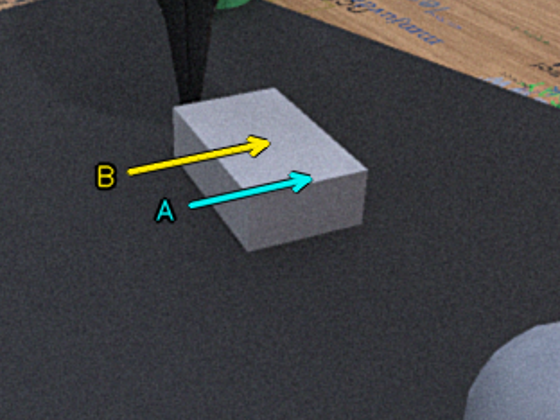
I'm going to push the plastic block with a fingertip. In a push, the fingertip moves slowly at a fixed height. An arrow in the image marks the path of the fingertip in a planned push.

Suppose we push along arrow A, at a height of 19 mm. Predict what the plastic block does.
It slides, and turns counterclockwise by about 35° (seen from above).
